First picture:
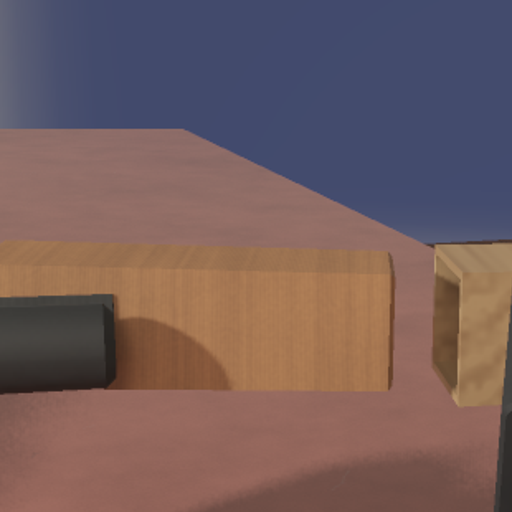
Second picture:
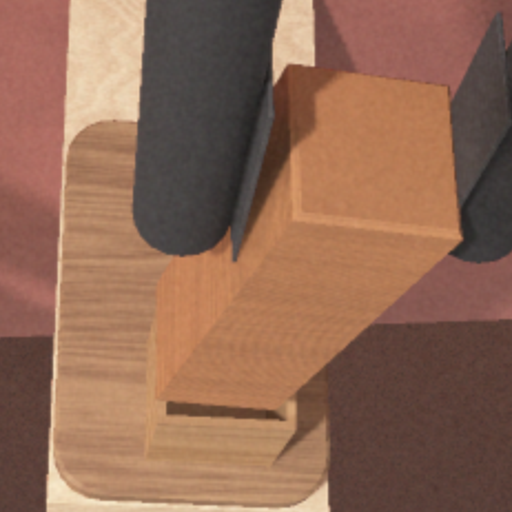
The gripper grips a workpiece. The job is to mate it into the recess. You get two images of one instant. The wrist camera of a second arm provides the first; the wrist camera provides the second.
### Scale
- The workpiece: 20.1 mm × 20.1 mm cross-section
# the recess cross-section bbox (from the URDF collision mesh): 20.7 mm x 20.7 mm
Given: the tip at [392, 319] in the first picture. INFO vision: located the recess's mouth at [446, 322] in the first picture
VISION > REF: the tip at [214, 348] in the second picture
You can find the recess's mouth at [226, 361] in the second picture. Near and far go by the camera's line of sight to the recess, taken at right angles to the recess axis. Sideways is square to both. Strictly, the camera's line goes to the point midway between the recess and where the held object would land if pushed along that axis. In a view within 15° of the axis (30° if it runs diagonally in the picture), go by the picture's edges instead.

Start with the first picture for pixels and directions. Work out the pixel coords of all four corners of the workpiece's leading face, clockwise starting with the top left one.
[392, 256], [395, 278], [392, 385], [389, 355]
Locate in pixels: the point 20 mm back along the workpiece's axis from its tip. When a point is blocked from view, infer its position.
[273, 316]
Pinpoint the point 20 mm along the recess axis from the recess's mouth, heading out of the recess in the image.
[333, 325]
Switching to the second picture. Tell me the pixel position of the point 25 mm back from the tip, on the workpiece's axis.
[262, 288]
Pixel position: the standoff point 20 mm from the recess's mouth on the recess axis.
[246, 316]
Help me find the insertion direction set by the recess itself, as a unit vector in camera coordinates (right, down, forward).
[-0.06, 0.32, 0.95]
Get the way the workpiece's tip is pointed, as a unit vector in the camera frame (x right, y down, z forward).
[-0.20, 0.30, 0.93]
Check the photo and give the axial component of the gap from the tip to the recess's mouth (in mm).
10 mm
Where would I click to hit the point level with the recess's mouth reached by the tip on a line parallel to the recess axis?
[205, 370]
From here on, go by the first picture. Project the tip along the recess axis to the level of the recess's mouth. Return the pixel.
[450, 317]
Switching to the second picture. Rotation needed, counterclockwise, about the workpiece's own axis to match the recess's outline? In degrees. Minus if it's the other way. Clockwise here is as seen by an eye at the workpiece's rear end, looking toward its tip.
-1
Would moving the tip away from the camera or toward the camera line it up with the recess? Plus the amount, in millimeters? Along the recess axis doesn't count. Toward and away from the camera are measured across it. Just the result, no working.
away, 3 mm
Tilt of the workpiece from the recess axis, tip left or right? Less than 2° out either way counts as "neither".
left
